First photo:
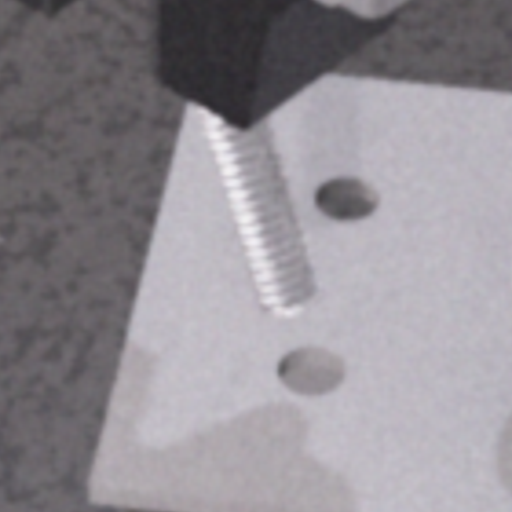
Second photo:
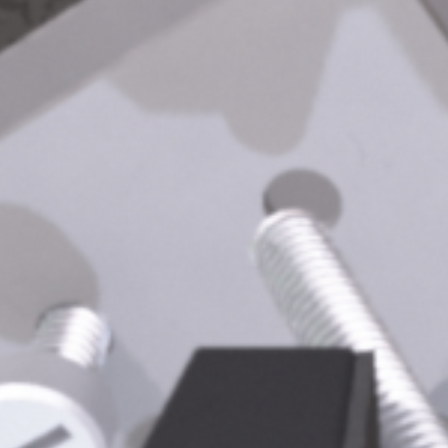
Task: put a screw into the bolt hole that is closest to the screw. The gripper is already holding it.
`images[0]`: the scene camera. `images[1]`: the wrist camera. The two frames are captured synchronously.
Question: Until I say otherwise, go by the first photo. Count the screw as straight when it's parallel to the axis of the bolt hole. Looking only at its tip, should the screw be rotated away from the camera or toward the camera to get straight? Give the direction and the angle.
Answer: Away from the camera, 15.3°
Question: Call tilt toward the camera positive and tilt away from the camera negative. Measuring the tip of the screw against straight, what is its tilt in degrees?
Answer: +15.3°
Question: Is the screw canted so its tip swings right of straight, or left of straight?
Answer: Right
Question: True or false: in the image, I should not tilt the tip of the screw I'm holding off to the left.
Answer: False
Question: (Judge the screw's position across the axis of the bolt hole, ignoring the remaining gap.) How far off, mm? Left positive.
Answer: 1.8 mm
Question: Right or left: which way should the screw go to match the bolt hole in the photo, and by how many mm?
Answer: Right, 1.8 mm
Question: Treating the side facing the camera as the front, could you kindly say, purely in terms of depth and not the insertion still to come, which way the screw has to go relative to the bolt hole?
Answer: Toward the back
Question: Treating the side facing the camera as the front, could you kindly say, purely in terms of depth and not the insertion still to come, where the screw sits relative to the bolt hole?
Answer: In front of it
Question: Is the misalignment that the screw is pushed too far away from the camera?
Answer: No
